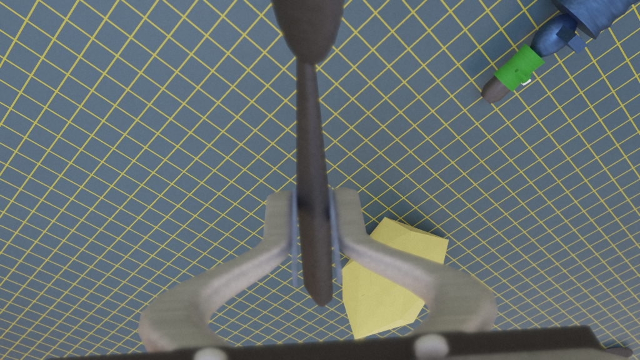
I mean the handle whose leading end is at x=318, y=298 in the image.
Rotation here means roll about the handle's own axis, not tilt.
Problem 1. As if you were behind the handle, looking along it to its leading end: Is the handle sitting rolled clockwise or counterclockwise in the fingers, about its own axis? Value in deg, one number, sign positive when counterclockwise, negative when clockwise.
31.0

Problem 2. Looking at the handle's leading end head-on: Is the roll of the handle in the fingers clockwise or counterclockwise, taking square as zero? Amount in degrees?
31.0 degrees clockwise
